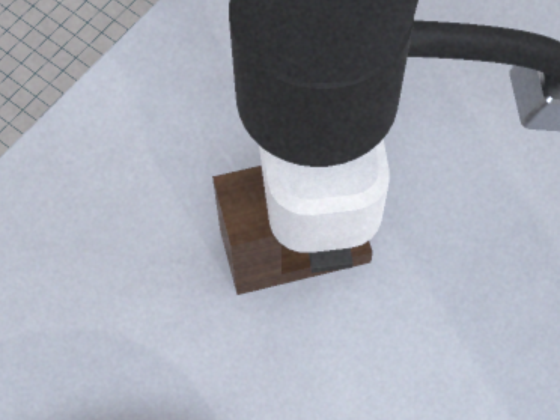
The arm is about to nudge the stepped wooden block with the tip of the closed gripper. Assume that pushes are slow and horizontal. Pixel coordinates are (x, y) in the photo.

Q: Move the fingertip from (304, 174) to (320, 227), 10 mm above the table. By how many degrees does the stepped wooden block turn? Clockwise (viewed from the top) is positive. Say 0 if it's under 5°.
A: 30
